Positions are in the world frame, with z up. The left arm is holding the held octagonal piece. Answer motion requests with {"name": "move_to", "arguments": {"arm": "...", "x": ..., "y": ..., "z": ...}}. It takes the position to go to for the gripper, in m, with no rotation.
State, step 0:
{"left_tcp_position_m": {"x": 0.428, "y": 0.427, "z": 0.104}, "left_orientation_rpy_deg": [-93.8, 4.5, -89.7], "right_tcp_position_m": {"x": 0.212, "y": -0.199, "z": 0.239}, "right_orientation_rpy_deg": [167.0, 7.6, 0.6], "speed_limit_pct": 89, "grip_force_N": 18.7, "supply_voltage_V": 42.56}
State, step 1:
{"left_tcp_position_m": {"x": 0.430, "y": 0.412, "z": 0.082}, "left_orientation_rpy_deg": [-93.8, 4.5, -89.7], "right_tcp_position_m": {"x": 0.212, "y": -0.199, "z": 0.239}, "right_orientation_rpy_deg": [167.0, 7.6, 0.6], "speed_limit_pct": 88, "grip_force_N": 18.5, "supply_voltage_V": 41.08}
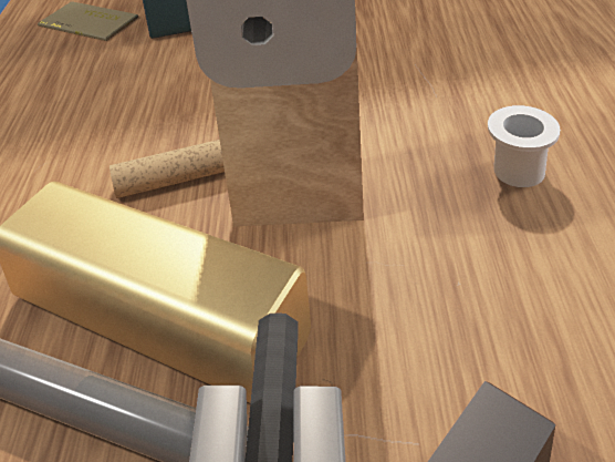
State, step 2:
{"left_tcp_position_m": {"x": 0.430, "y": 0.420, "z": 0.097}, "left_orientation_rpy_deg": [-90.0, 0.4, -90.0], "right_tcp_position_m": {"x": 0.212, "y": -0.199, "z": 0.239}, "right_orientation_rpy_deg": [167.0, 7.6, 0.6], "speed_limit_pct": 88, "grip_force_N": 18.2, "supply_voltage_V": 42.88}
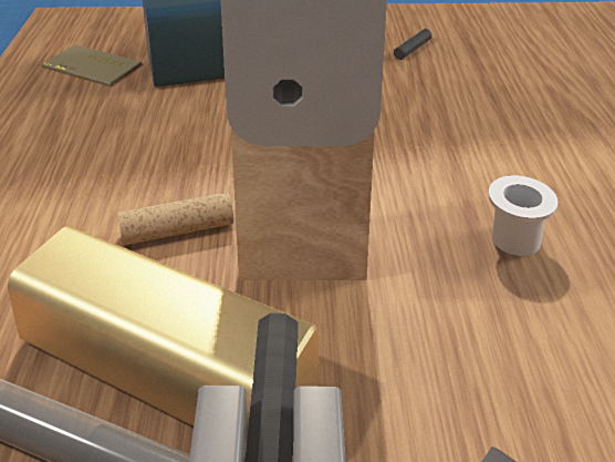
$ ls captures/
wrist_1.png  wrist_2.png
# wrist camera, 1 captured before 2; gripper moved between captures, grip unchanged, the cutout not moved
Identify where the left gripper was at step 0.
{"x": 0.428, "y": 0.427, "z": 0.104}

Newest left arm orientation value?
[-90.0, 0.4, -90.0]

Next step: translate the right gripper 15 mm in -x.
{"name": "move_to", "arguments": {"arm": "right", "x": 0.197, "y": -0.199, "z": 0.239}}
